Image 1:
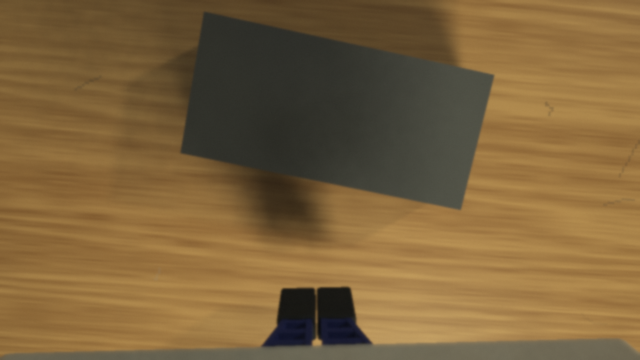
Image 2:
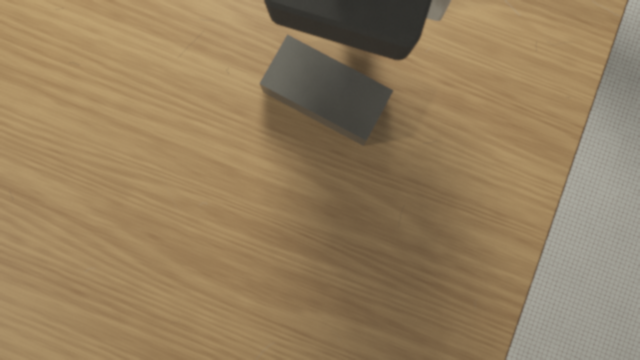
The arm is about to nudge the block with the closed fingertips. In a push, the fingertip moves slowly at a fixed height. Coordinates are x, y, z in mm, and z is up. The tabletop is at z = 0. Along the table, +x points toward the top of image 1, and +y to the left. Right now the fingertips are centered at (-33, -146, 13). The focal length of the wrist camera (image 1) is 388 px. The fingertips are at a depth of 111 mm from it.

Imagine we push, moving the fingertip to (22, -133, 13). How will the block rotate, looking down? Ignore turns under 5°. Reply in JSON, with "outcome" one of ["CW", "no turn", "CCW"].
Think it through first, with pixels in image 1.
The push goes from (316, 298) to (267, 99).
In image 1, it goes mostly up.
The center of mass is at (334, 116).
The push's line passes left of the center of mass.
Pushing up, left of the center of mass, turns it clockwise.
Answer: {"outcome": "CW"}

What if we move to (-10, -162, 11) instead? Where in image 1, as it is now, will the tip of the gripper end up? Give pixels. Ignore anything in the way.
(372, 216)

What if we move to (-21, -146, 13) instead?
(316, 257)
